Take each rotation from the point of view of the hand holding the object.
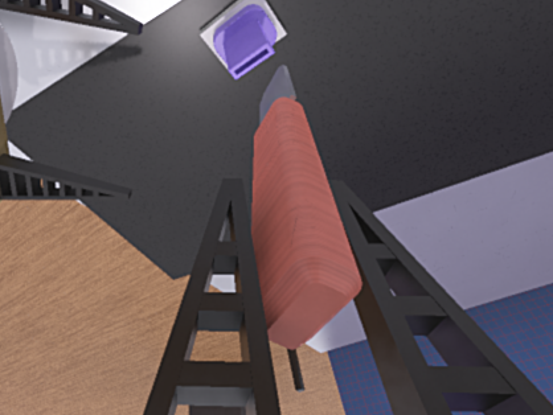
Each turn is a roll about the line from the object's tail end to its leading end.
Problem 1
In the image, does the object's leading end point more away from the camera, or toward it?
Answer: Away
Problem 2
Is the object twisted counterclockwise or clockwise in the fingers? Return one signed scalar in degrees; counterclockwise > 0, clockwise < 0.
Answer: -22
